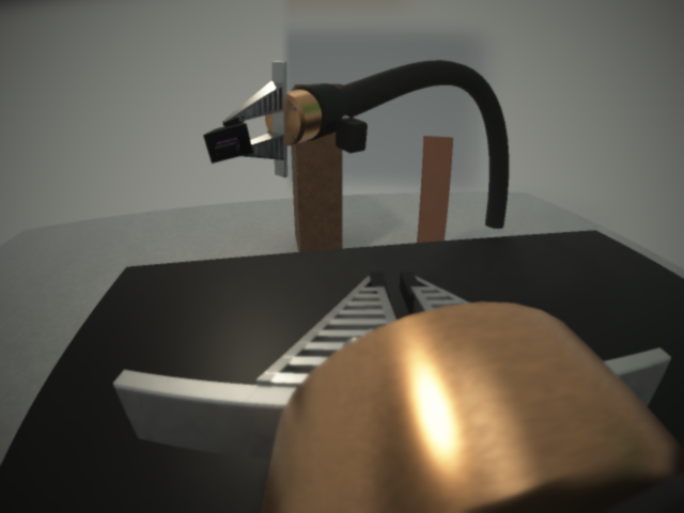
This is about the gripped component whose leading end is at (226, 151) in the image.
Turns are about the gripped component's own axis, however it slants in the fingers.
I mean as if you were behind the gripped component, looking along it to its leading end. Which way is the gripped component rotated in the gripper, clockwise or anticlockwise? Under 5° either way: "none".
Clockwise
